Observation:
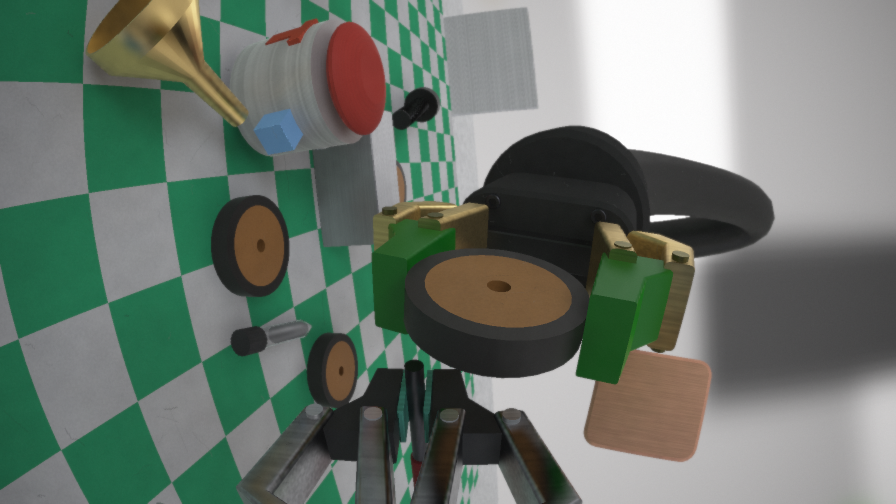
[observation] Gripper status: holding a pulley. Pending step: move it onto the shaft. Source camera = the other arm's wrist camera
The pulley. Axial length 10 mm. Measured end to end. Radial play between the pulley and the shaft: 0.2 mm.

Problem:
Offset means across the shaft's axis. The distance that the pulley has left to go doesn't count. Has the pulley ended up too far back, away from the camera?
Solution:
No

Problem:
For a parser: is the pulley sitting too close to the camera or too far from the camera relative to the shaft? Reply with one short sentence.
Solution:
It is too close to the camera.

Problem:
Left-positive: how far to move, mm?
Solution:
19.4 mm

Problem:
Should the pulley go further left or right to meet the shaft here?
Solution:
left

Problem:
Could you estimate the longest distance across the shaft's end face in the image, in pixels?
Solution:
20 px

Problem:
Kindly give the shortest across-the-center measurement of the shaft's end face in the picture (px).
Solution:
12 px

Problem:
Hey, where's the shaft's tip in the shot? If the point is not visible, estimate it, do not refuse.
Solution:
(413, 365)

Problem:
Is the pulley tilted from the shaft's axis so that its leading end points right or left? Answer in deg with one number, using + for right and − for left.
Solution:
-5

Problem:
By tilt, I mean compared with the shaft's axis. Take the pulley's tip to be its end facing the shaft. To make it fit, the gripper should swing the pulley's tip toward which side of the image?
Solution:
Right

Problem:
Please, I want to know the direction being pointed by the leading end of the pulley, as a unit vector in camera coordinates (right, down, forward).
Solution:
[-0.09, 0.91, 0.41]

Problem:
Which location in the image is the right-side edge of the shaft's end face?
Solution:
(423, 365)

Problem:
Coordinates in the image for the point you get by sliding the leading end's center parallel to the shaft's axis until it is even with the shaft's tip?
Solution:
(490, 374)

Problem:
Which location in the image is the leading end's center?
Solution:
(493, 322)

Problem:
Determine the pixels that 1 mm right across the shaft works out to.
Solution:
3.9

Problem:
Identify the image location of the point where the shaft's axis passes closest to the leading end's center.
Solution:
(410, 314)
